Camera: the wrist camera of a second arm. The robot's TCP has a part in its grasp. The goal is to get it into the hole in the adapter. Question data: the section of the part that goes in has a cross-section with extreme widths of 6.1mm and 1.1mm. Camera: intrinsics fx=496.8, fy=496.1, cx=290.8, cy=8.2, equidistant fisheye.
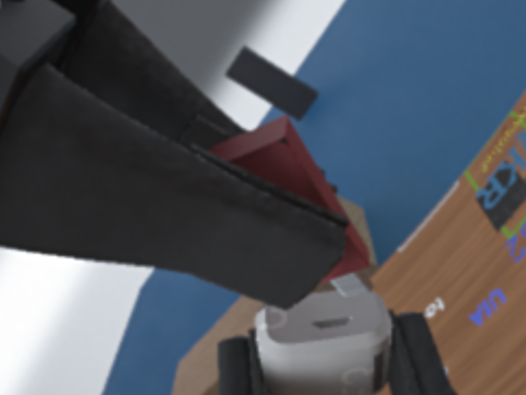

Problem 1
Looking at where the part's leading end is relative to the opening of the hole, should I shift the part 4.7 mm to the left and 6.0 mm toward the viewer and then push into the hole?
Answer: Not yet. Tilt the part's rear end 25.5° to the right and 8.2° away from the viewer, pivoting on its tip. Twist it 11.7° anticlockwise, as seen from its rear end. Then make that move, and guide it straight in.
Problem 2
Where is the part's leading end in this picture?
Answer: [359, 293]
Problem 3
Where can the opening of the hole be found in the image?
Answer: [332, 323]
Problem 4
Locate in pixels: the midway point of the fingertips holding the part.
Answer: [313, 239]
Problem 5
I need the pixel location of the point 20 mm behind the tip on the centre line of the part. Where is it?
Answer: [304, 227]
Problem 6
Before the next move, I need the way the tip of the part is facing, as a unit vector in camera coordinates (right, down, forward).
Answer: [0.50, 0.82, 0.27]
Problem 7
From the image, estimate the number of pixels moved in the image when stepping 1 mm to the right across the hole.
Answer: 5.9
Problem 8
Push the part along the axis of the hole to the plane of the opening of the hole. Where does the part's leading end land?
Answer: [359, 298]
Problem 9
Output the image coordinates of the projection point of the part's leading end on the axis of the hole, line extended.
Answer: [332, 318]
